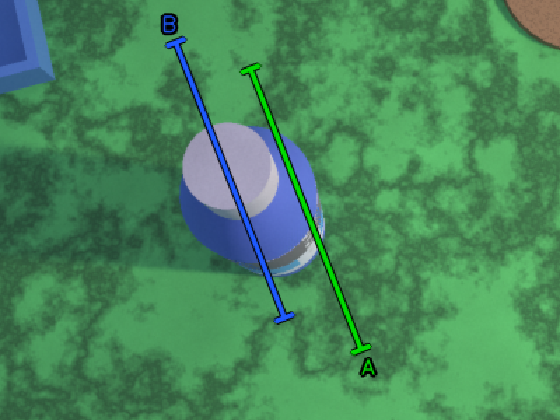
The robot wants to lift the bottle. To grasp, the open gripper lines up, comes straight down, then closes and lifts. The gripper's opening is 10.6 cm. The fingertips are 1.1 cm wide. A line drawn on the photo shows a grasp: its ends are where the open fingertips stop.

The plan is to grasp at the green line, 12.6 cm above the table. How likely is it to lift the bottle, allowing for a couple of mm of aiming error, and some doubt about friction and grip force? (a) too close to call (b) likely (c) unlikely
c
